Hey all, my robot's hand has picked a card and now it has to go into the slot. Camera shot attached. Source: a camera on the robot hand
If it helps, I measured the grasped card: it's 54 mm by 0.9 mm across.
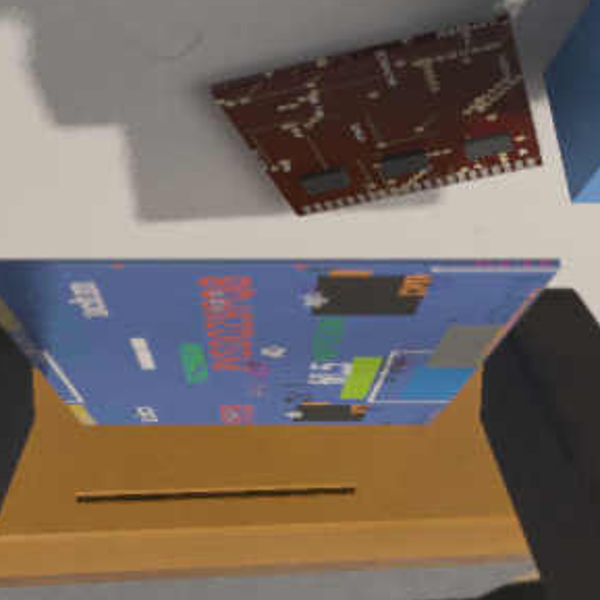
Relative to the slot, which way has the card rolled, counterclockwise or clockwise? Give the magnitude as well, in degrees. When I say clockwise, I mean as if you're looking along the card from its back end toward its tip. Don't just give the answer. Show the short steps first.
Across its tip, its midline runs from (92, 421) to (421, 422)
Matched to the slot, that would run from (92, 433) to (420, 410)
So it's rolled about 4° clockwise
Final answer: Clockwise, 4 deg

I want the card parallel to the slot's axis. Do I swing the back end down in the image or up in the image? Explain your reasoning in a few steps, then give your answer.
Tip at (257, 421)
50 mm back along its center line: (257, 351)
If it were straight, that would be at (338, 299)
The difference has a component of 53.9 px down in the image
At about 7.9 px/mm, that's 53.9 / 7.9 = 6.8 mm
Its back end leans asin(6.8 / 50) = 8° that way, so its tip points up in the image
Final answer: Up

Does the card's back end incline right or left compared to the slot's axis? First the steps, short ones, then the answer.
Tip at (257, 421)
50 mm back along its center line: (257, 351)
If it were straight, that would be at (338, 299)
The difference has a component of 79.9 px left
At about 8.25 px/mm, that's 79.9 / 8.25 = 9.7 mm
Its back end leans asin(9.7 / 50) = 11° that way, so its tip points right
Final answer: Left

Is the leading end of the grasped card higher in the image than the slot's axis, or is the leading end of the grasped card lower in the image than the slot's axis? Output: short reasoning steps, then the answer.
Tip at (257, 421), slot at (219, 493)
Gap along the axis ≈ 49.1 mm
Pushed straight in, it lands at (206, 497)
Its miss has a component of 4.6 px down in the image
Scale that way ≈ 5.23 px/mm
Offset = 4.6 / 5.23 = 0.9 mm
Final answer: Lower
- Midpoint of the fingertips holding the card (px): (257, 355)
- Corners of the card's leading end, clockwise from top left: (92, 419), (421, 419), (421, 424), (92, 424)
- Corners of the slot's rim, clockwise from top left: (82, 494), (350, 486), (350, 492), (82, 501)
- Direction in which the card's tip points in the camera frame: [0.00, 0.35, 0.94]
